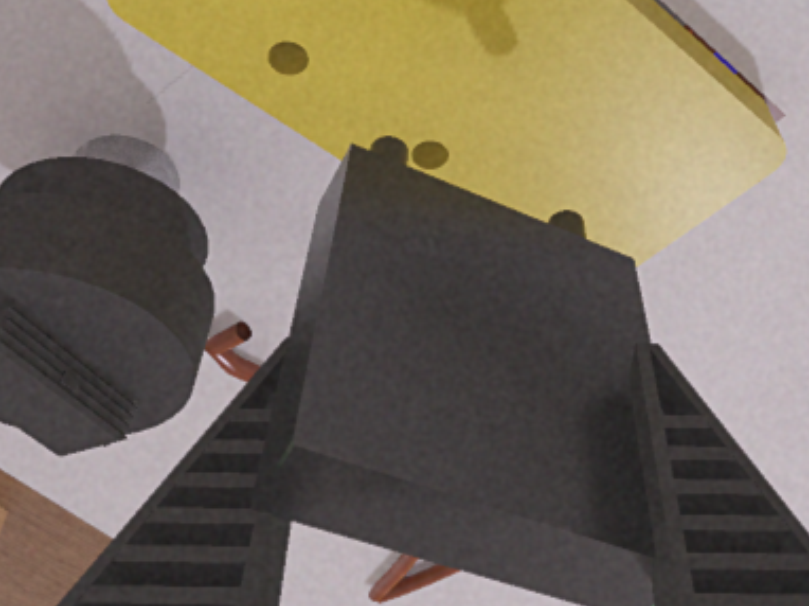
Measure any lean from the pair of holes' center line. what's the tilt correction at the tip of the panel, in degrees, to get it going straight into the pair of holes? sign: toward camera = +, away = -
+4.1°
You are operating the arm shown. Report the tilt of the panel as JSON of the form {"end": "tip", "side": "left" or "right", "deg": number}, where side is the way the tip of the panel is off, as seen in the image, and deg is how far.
{"end": "tip", "side": "right", "deg": 2.7}
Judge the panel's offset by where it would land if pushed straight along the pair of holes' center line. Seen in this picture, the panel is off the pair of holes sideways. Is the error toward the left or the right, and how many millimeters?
Toward the right, 22.4 mm
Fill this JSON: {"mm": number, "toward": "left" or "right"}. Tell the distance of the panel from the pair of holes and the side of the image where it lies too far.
{"mm": 22.4, "toward": "right"}
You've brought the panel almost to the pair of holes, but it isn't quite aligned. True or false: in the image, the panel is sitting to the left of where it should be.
False
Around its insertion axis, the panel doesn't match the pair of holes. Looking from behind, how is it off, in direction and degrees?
Counter-clockwise by 16.1°
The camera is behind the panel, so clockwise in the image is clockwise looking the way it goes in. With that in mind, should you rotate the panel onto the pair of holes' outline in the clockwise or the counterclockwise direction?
Rotate it in the clockwise direction.
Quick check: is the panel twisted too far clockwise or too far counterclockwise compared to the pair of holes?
counterclockwise
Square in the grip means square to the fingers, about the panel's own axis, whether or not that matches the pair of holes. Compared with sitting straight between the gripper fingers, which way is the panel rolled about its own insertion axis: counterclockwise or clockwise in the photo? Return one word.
clockwise
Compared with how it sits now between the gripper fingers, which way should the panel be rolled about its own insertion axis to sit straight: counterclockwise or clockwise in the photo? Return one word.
counterclockwise
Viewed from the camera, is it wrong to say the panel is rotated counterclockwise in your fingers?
Yes
